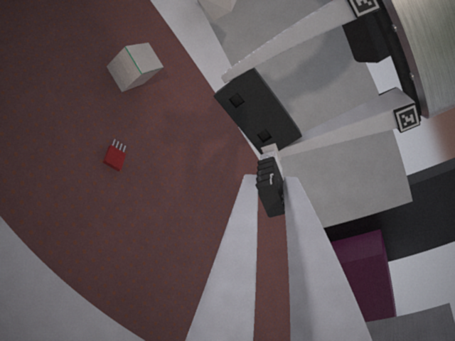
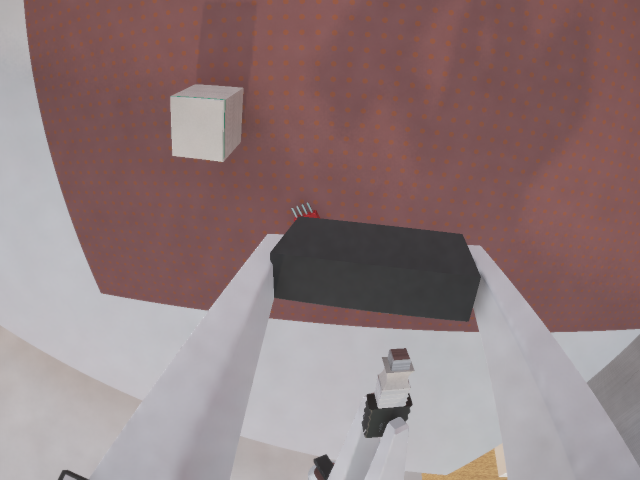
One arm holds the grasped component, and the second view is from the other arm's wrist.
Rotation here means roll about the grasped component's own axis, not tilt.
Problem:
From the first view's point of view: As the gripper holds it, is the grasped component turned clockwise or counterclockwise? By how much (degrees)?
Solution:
23.8° counterclockwise

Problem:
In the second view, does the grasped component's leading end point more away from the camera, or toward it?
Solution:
toward

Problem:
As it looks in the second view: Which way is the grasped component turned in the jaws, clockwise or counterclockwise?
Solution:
clockwise

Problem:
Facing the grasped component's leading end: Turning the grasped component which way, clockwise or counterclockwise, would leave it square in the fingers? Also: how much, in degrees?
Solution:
23.8° counterclockwise

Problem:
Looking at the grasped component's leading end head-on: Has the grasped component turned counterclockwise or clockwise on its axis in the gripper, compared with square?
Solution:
clockwise
